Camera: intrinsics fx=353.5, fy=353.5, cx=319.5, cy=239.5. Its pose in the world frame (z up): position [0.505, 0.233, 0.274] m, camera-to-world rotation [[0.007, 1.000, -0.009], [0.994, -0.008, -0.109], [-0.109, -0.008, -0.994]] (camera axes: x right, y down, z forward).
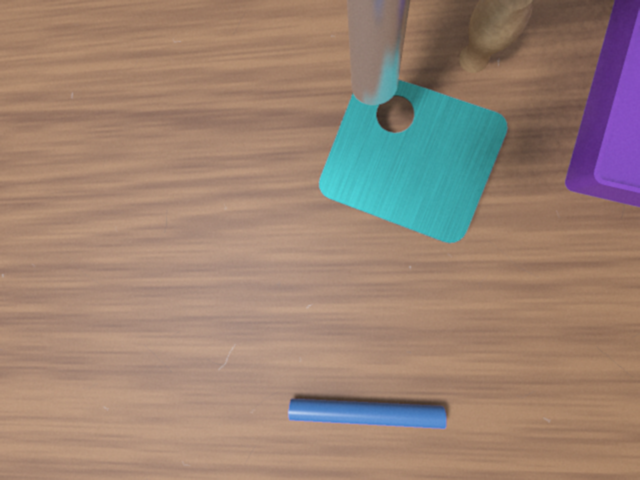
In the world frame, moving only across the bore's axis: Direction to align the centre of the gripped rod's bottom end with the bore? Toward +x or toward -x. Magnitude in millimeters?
-x, 0.9 mm

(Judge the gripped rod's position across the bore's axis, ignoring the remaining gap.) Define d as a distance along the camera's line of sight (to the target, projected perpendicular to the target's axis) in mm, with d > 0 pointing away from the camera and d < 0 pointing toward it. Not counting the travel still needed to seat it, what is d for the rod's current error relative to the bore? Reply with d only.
-3.6

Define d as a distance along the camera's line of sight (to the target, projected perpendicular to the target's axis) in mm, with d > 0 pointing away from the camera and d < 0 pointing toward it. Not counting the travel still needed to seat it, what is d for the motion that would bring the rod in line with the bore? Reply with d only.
3.6

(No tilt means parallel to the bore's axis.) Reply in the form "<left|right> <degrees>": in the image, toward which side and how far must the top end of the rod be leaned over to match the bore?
right 3

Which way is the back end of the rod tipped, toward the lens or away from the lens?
Away from the lens

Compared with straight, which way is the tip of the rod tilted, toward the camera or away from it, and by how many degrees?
Toward the camera, 11°

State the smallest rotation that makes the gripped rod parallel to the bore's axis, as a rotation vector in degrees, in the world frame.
[-1, 11, 0]

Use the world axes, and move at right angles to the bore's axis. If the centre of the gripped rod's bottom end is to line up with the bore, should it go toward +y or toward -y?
+y

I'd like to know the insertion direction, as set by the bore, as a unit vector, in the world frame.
[0.00, 0.00, -1.00]

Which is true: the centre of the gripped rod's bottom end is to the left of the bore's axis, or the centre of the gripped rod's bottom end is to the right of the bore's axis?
Left

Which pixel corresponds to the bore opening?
(395, 113)

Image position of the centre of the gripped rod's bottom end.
(374, 84)

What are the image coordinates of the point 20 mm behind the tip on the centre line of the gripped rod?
(375, 54)

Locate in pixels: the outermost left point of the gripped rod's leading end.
(351, 81)

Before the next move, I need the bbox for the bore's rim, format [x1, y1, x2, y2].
[376, 95, 414, 132]

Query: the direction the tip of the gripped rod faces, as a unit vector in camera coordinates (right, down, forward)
[0.12, 0.20, 0.97]

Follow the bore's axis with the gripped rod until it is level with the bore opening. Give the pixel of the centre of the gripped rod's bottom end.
(371, 116)
